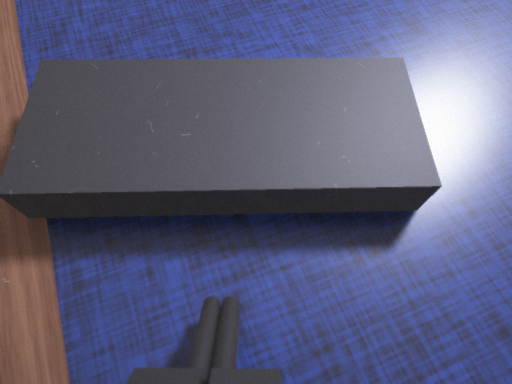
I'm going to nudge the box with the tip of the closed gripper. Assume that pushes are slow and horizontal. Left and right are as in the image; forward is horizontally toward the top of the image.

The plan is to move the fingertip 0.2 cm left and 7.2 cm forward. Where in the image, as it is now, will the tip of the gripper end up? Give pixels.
[224, 147]

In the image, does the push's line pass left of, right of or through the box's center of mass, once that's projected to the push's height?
Through it

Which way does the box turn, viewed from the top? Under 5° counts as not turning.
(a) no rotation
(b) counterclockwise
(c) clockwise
a

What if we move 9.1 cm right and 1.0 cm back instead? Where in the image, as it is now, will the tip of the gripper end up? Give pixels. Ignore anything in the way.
[478, 343]

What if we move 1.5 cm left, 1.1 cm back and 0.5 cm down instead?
[177, 348]

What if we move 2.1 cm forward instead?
[223, 257]
